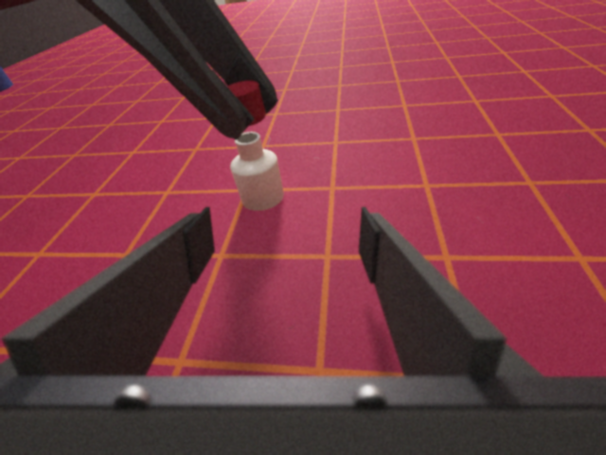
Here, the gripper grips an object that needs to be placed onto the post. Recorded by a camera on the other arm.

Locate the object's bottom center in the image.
(248, 118)
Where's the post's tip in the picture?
(247, 137)
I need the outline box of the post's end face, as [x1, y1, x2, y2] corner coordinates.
[234, 131, 260, 144]
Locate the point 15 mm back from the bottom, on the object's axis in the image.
(240, 89)
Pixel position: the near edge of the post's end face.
(248, 143)
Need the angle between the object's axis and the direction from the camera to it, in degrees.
66.6°
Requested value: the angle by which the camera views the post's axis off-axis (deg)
63.9°
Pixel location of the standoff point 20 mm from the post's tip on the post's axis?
(237, 99)
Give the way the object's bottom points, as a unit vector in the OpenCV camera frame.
[0.15, 0.70, 0.70]
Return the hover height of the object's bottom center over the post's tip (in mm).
8.7 mm
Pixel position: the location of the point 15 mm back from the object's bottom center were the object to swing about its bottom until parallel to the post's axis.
(241, 88)
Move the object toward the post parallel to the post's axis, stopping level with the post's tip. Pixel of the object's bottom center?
(252, 134)
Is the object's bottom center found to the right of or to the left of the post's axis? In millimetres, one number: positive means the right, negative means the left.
3.2
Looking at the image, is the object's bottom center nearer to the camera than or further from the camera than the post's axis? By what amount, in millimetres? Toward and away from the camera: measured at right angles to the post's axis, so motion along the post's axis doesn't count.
further, 2.4 mm
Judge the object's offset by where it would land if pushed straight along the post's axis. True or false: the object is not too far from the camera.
False
